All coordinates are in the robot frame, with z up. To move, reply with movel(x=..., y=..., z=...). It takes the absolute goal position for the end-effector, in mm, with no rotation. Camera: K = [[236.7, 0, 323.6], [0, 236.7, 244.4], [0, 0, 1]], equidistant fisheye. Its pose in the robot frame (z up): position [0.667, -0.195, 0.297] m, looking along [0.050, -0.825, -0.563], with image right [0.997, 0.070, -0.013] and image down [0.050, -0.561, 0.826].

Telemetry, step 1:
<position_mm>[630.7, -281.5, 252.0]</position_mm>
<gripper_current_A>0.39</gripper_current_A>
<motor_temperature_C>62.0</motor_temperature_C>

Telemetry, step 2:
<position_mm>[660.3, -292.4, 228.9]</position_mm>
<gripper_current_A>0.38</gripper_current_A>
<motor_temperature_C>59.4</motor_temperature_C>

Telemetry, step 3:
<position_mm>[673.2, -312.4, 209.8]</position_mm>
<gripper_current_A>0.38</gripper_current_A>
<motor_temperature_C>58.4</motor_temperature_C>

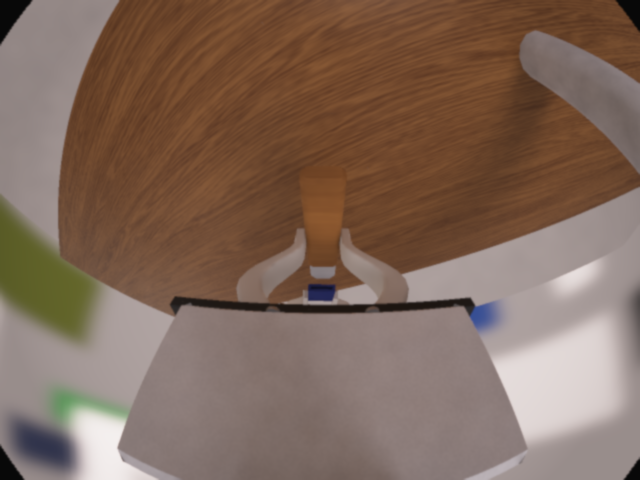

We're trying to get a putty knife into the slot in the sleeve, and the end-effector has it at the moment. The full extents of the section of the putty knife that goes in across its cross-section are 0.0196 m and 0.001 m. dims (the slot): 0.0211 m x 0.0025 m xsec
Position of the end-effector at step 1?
[630.7, -281.5, 252.0]
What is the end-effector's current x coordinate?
673.2 mm
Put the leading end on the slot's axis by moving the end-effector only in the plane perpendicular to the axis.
movel(x=673.9, y=-312.4, z=209.8)
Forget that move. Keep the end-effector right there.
movel(x=673.2, y=-312.4, z=209.8)
